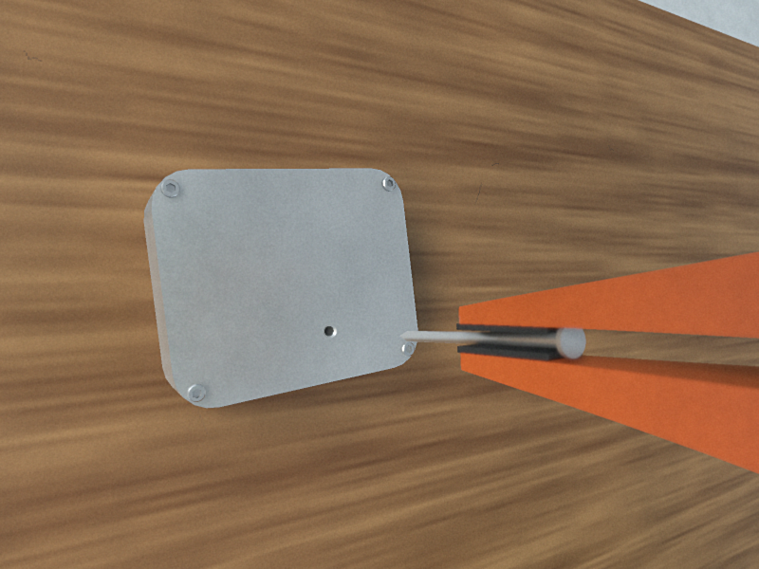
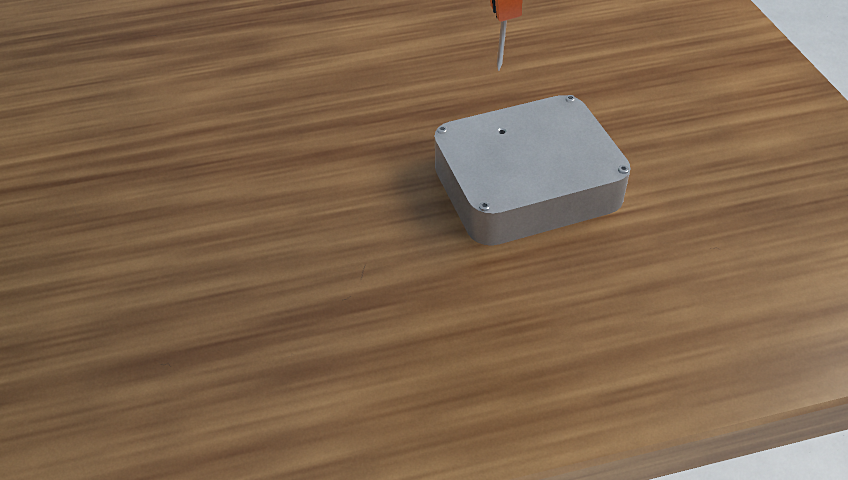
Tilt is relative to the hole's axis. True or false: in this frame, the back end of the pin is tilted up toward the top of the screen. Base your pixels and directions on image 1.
True

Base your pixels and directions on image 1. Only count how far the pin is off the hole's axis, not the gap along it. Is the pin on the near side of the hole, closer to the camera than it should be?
No

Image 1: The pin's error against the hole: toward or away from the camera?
Away

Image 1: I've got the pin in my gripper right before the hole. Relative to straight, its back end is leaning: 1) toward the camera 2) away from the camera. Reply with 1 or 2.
1

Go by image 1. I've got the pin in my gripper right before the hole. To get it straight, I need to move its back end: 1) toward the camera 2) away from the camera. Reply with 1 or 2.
2

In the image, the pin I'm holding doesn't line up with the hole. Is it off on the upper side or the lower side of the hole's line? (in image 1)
upper
